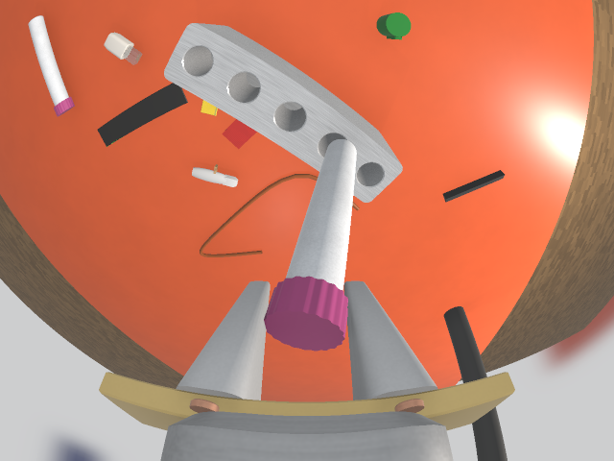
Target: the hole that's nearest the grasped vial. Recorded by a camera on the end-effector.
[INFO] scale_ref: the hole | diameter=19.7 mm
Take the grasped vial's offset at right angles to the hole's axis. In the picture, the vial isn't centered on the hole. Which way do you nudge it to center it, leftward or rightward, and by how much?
Leftward, 4.6 mm

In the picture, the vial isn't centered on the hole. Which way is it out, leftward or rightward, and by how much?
Rightward, 4.6 mm

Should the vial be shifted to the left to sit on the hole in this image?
Yes

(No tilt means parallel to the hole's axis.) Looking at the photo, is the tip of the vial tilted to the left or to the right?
To the right.
